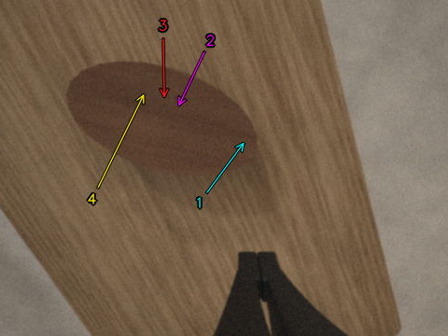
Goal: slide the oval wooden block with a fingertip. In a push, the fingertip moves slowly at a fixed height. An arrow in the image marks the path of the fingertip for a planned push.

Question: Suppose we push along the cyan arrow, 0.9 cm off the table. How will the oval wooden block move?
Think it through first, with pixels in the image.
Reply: The push goes from (206, 192) to (243, 143).
In the image, it goes mostly up.
The center of mass is at (169, 122).
The push's line passes right of the center of mass.
Pushing up, right of the center of mass, turns it counterclockwise.
Answer: It slides, and turns counterclockwise by about 20° (seen from above).
